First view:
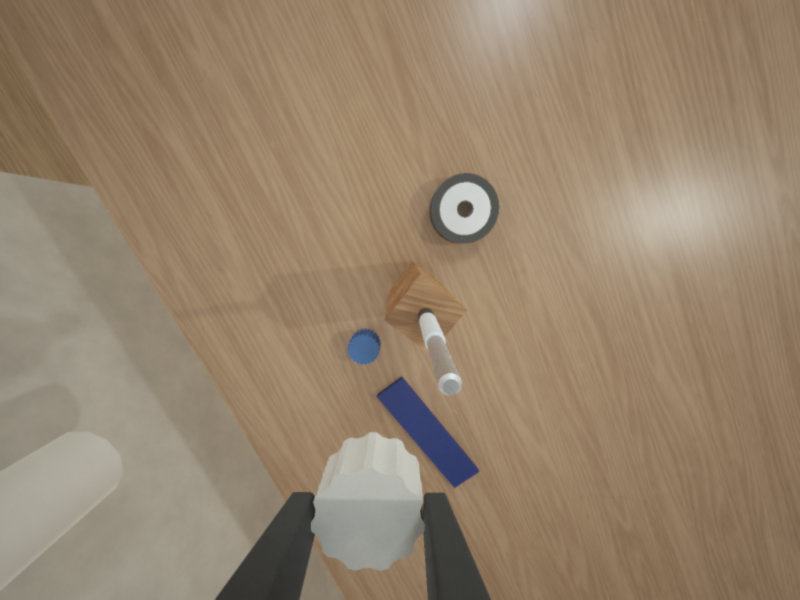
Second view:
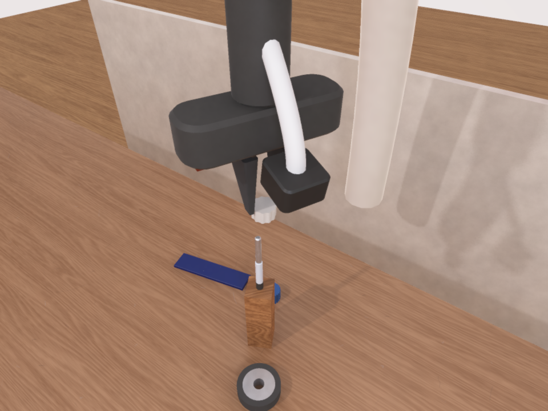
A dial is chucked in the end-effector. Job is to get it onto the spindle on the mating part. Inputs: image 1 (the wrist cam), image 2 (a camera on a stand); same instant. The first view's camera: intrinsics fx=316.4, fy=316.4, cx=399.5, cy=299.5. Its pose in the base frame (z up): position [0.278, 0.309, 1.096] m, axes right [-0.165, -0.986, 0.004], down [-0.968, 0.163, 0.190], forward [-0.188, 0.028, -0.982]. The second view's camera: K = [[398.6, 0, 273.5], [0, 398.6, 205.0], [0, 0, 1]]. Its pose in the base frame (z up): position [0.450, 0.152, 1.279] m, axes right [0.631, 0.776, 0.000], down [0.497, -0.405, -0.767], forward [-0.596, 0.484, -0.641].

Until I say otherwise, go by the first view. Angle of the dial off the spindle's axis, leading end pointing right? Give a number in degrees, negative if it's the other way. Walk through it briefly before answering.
Leading end at (373, 477)
10 mm back along its center line: (369, 509)
If it were straight, that would be at (369, 512)
The difference has a component of 0.1 px right
At about 4.62 px/mm, that's 0.1 / 4.62 = 0.0 mm
Its tail end leans asin(0.0 / 10) = 0° that way
Answer: 0
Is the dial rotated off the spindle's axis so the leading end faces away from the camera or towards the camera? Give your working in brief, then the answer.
Leading end at (373, 477)
10 mm back along its center line: (369, 509)
If it were straight, that would be at (369, 512)
The difference has a component of 2.6 px towards the camera
At about 3.97 px/mm, that's 2.6 / 3.97 = 0.7 mm
Its tail end leans asin(0.7 / 10) = 4° that way, so its leading end points away from the camera
Answer: away
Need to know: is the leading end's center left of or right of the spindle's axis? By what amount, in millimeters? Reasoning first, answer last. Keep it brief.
Leading end at (373, 477), spindle at (450, 386)
Gap along the axis ≈ 0.9 mm
Pushed straight on, it lands at (373, 475)
Its miss has a component of 82.7 px left
Scale that way ≈ 4.11 px/mm
Offset = 82.7 / 4.11 = 20.1 mm
Answer: left, 20.1 mm
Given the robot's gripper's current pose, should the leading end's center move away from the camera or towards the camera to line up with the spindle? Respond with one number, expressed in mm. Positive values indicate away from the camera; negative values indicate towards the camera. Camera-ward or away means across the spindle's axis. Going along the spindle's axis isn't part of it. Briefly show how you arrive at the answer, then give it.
The first view: leading end at (373, 477), spindle at (450, 386)
The second view: leading end at (263, 214), spindle at (257, 237)
Let g be the gap along the axis, d the offset away from the first view's camera, and s the offset to the right in the first view
s ≈ -20.1 mm
In the first view it looks 14.7 mm out along the axis: 0.46 g + 0.85 d + 0.25 s = 14.7
In the second view it looks 21.4 mm out along the axis: 0.71 g + 0.61 d - 0.35 s = 21.4
Solving: g = 0.6 mm, d = 22.9 mm
Answer: -22.9
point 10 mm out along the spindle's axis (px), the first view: (458, 408)
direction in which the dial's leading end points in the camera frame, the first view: [0.00, -0.13, 0.99]
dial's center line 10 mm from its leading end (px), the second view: (263, 207)
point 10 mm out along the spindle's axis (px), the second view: (257, 229)
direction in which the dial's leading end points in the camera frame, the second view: [-0.03, 0.73, 0.68]
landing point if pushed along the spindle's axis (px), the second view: (263, 215)
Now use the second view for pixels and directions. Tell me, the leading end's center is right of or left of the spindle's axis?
right
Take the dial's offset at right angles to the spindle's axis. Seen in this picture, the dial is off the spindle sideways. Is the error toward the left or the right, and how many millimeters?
Toward the right, 5.8 mm
